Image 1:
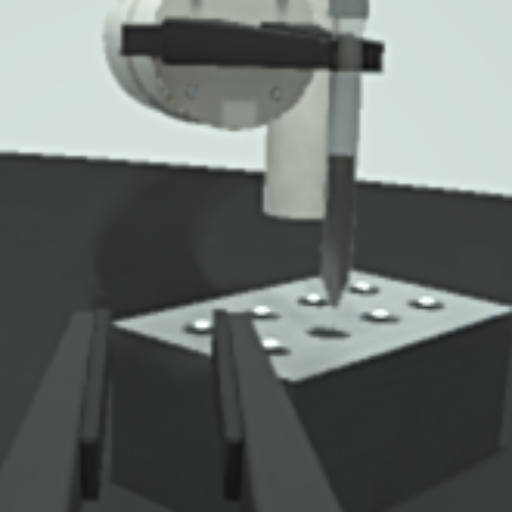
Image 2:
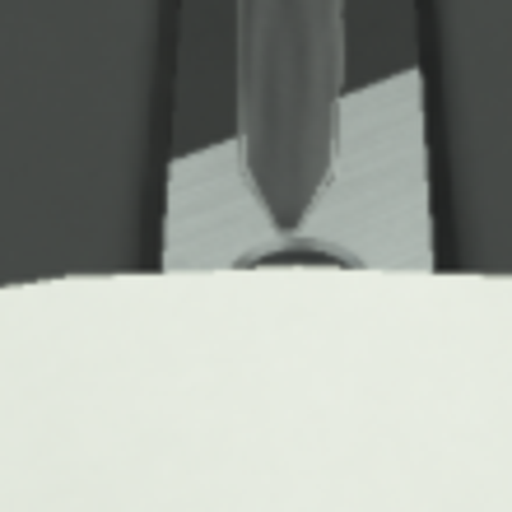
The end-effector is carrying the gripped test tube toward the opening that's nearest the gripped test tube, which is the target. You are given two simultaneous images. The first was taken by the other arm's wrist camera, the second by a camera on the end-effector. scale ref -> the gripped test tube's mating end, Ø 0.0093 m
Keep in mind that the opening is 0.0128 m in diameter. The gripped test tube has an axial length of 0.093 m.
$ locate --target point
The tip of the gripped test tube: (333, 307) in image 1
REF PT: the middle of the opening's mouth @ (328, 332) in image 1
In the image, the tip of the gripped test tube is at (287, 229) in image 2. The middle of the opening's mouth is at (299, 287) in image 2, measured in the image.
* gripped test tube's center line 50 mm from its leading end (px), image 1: (343, 139)
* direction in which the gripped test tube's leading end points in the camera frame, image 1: [-0.02, 0.96, 0.27]
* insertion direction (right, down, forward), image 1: [-0.02, 0.96, 0.27]
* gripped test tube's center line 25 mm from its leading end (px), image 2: (290, 28)
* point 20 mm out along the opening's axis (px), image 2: (302, 136)
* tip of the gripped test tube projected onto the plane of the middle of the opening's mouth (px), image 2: (286, 285)
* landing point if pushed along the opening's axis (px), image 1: (332, 332)
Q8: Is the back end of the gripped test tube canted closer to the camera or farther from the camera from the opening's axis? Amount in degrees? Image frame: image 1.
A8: 0 deg
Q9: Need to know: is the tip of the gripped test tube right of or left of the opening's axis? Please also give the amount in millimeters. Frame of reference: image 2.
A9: left, 1.3 mm
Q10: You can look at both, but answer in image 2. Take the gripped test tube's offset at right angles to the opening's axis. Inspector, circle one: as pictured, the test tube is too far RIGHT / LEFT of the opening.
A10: Left
